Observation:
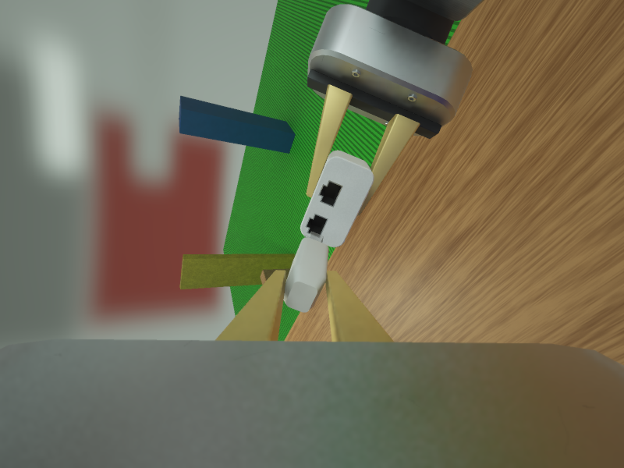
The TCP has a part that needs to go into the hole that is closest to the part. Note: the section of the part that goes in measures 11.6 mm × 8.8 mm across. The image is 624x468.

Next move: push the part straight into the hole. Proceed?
Yes. It's lined up and straight, so guide it straight in.
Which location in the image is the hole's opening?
[317, 226]
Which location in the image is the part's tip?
[313, 242]
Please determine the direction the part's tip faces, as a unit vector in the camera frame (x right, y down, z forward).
[0.11, -0.38, 0.92]
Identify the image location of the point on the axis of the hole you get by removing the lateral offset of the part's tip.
[313, 242]
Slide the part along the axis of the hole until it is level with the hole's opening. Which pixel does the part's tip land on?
[317, 226]
